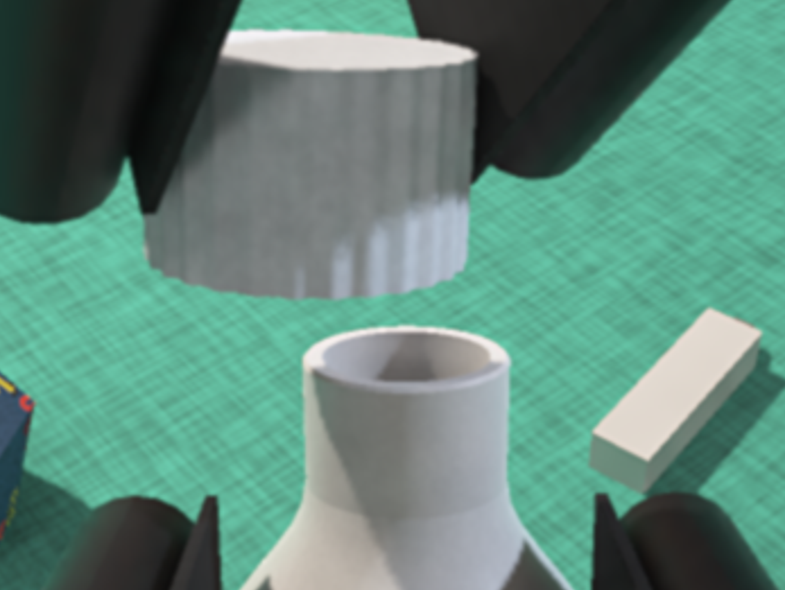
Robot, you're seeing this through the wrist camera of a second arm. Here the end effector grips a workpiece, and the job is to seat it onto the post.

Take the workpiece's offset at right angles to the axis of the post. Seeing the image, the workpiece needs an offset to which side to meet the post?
The right
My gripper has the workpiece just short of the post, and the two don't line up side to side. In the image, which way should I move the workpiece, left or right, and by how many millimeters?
Right, 8.0 mm
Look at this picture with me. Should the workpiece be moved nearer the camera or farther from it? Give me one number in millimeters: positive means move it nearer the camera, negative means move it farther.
-10.9 mm
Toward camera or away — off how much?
10.9 mm toward the camera.
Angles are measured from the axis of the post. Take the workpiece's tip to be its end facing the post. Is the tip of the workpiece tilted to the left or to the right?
The tip is tilted to the left.
